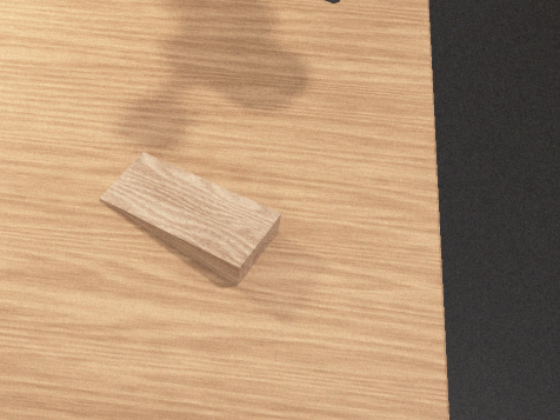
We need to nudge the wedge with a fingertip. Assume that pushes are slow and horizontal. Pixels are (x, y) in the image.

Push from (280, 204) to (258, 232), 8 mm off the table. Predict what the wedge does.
It slides, and turns clockwise by about 15° (seen from above).
